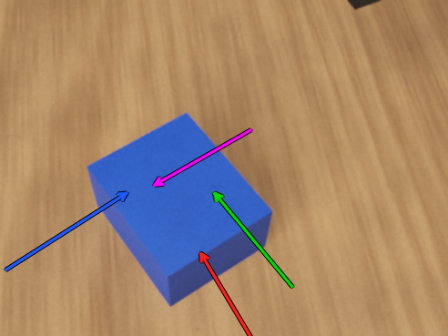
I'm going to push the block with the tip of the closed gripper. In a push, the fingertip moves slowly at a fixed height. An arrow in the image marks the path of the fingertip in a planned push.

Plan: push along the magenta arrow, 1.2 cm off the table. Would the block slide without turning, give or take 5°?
No.
